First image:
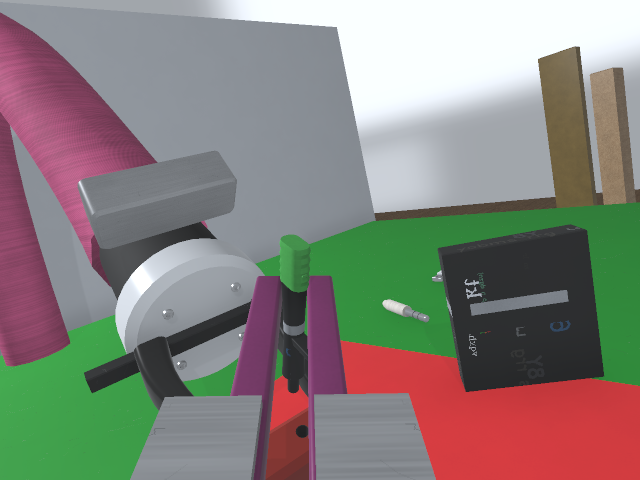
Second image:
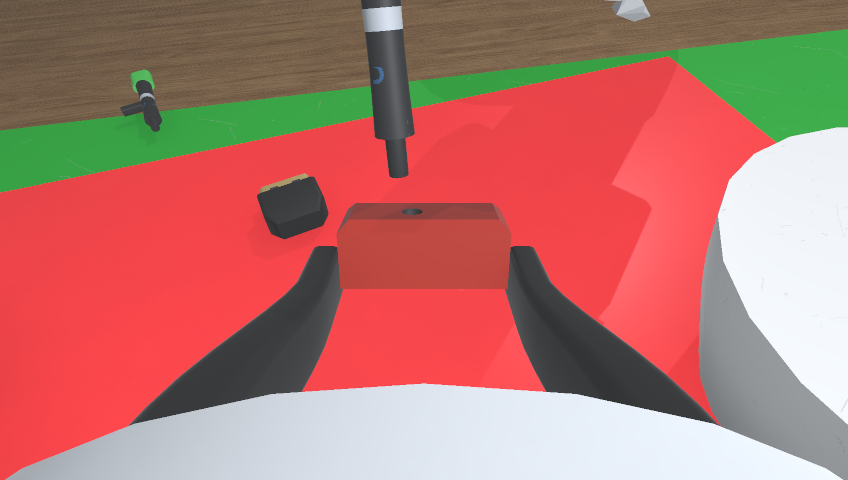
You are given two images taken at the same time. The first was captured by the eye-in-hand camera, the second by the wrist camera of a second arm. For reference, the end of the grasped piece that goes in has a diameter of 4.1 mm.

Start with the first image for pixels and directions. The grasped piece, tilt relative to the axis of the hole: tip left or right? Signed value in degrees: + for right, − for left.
-1
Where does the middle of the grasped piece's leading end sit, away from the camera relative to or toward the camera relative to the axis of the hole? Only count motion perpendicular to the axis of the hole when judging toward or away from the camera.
away
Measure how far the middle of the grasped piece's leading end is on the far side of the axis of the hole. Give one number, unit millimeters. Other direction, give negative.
+9.3
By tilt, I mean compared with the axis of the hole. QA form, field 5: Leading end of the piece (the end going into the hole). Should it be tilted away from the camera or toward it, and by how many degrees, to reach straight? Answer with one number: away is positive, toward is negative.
6°
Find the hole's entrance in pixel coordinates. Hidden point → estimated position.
[302, 431]
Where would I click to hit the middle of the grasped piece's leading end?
[293, 388]
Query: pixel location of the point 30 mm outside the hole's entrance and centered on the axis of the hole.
[302, 375]
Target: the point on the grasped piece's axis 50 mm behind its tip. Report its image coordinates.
[294, 268]
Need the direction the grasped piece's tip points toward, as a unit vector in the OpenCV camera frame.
[-0.04, 0.88, 0.47]
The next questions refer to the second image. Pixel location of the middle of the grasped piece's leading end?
[399, 175]
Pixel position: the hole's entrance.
[412, 211]
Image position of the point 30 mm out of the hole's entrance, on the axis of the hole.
[410, 75]
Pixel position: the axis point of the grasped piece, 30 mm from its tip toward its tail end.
[382, 13]
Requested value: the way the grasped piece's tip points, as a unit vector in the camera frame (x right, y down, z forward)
[0.08, 0.89, 0.44]
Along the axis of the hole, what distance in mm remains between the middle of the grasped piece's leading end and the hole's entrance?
11.0 mm
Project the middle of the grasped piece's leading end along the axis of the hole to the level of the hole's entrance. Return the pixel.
[400, 225]
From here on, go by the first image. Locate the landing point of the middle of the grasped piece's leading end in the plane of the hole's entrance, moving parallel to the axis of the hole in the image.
[293, 407]
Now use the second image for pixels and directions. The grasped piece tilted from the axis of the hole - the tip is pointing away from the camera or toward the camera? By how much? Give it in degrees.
away, 4°
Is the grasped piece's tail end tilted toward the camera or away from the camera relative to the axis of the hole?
toward
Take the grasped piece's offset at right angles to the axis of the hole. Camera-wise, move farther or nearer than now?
Farther
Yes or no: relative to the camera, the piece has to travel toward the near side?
No
